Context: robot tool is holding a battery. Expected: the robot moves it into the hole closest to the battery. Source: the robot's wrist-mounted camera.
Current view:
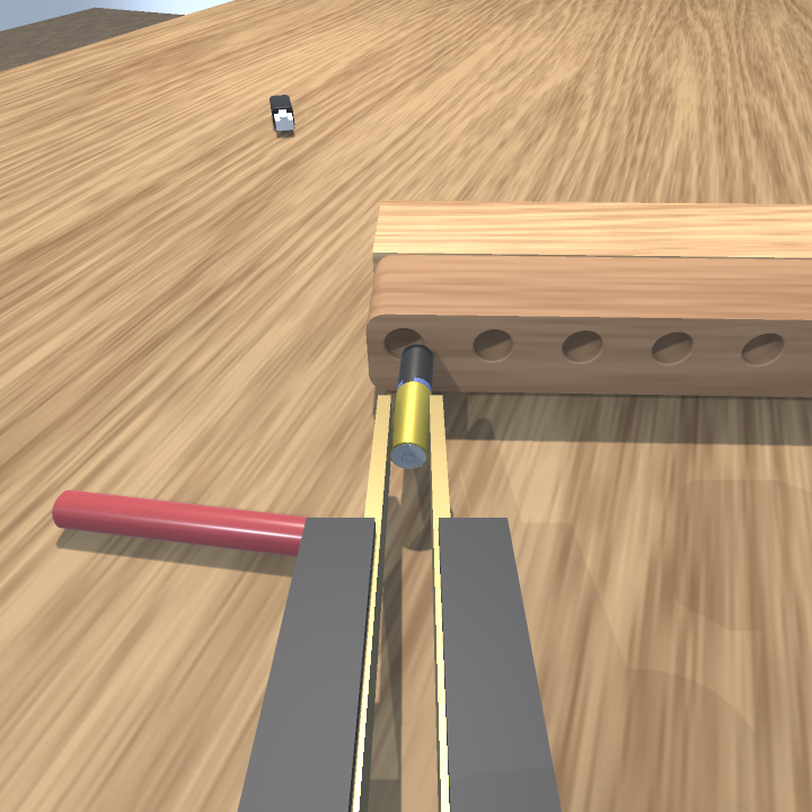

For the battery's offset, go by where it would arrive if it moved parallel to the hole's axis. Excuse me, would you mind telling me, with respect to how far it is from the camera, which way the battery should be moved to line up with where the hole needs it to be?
Nearer the camera

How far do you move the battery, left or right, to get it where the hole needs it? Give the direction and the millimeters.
4.5 mm left

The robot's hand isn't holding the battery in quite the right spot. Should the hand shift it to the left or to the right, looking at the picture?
It should shift it to the left.

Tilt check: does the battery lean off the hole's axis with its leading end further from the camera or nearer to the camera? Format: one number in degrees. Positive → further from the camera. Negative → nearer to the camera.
0

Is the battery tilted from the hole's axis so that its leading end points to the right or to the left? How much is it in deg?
right, 2°

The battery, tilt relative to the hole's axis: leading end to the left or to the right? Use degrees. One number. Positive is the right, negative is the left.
2

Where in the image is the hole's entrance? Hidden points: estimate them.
[404, 345]

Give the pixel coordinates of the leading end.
[417, 356]

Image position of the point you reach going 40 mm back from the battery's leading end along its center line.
[409, 446]

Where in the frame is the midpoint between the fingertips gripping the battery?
[410, 416]

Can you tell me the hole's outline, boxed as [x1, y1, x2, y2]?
[385, 329, 423, 360]

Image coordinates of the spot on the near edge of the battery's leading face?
[418, 344]

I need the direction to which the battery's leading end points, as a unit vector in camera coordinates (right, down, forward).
[0.05, -0.67, 0.74]

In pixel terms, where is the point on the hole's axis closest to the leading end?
[403, 350]

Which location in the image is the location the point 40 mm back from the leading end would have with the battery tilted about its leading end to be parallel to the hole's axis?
[413, 446]

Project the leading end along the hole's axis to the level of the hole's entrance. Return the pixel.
[417, 351]
